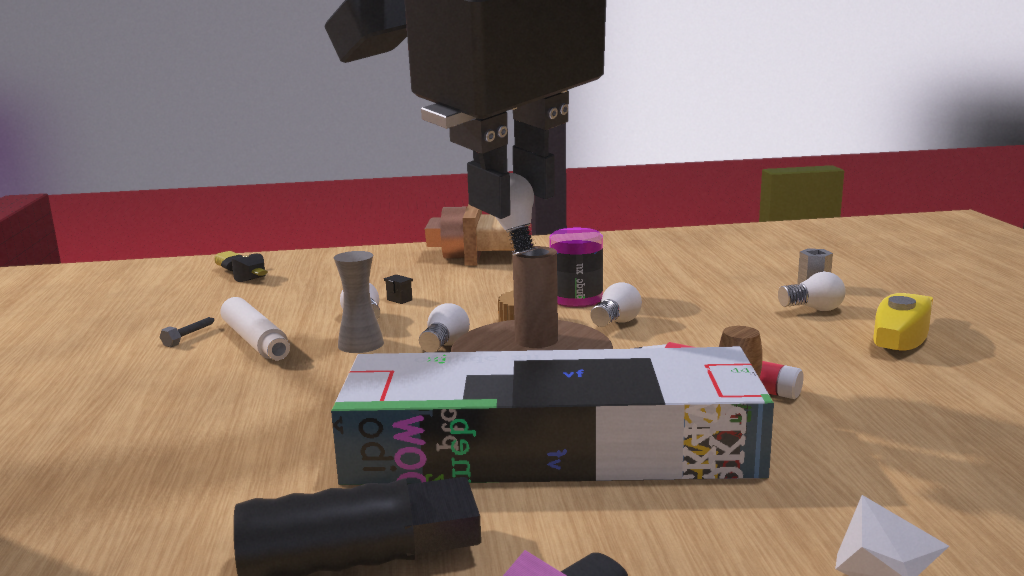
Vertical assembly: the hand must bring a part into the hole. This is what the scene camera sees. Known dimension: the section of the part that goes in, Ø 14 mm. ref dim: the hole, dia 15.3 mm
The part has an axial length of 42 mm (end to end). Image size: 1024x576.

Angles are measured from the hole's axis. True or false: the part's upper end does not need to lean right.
false

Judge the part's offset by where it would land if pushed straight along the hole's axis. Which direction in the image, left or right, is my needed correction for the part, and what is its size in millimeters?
Right, 5 mm

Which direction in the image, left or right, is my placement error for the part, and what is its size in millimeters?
Left, 5 mm

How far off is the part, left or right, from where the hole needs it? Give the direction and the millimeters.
5 mm left

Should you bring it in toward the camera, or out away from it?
Out away from it

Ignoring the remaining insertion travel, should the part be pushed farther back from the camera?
Yes.

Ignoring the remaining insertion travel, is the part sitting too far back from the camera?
No.

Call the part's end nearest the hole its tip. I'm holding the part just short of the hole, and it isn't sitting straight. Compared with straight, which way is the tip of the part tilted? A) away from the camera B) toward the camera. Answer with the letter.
B
